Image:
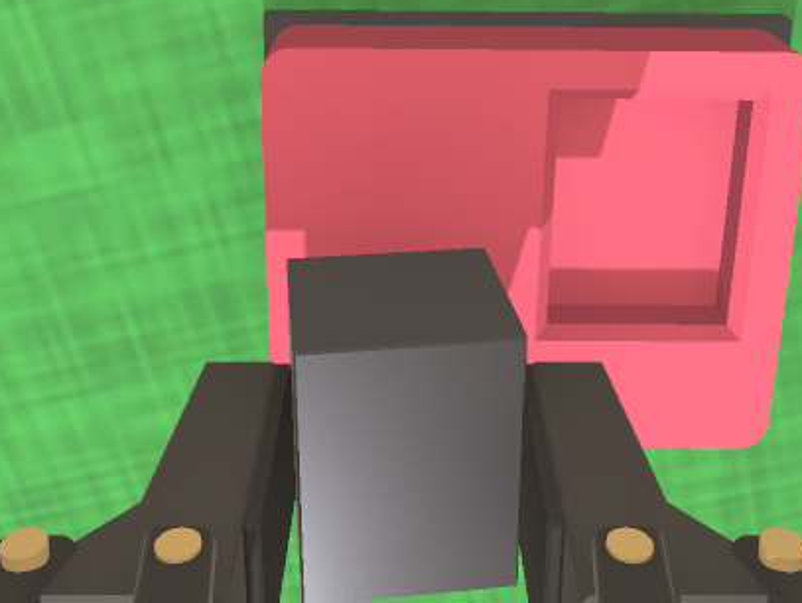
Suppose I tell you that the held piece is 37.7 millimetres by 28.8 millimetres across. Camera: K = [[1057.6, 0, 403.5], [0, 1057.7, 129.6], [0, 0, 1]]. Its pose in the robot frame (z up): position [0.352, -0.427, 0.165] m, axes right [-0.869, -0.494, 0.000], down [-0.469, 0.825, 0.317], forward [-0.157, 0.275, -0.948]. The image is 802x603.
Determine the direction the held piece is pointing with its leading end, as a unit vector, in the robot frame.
[0.11, 0.07, -0.99]
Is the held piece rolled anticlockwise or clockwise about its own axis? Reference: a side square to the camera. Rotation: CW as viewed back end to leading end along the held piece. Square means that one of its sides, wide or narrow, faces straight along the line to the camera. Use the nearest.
clockwise
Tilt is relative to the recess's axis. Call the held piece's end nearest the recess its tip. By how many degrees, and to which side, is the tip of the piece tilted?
7° to the left
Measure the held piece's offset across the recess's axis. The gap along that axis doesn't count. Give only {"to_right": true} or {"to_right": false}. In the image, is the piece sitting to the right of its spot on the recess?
{"to_right": false}
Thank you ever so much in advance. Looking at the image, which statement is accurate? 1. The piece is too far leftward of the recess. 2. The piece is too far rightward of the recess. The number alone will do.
1
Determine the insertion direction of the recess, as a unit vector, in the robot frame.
[0.00, 0.00, -1.00]
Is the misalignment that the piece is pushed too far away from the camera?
Yes
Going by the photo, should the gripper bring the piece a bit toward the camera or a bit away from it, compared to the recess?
A bit toward the camera, 8.5 mm.
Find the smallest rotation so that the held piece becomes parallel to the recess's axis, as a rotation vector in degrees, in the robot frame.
[-4, 6, 0]
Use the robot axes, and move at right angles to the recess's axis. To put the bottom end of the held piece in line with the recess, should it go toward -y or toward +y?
-y
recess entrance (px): x=648, y=220
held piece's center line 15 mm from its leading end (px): x=399, y=423
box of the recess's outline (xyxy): [547, 102, 757, 331]
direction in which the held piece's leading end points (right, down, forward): [-0.13, -0.31, 0.94]
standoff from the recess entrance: 12.3 mm
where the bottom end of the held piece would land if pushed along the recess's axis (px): x=388, y=326
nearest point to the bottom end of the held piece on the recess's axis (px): x=667, y=254
